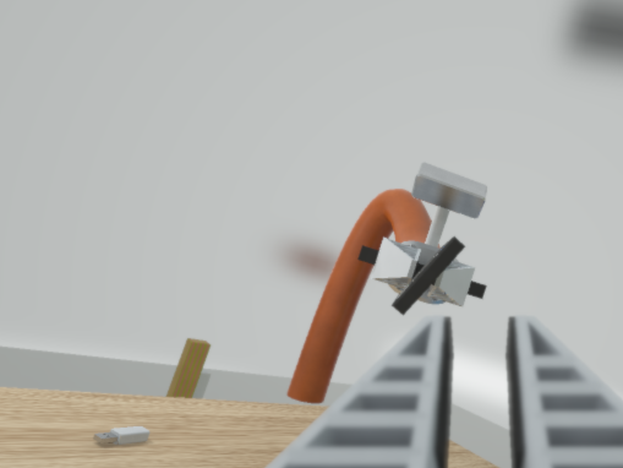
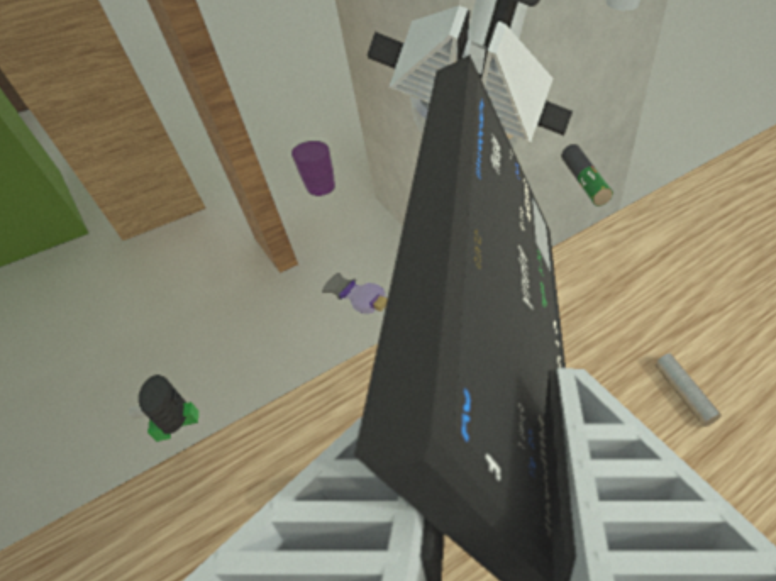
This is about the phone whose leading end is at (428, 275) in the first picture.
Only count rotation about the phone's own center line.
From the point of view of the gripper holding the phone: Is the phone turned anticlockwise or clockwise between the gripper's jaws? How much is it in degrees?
anticlockwise, 24 deg
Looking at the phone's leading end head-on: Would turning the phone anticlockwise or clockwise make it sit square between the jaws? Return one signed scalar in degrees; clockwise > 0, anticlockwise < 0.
-24
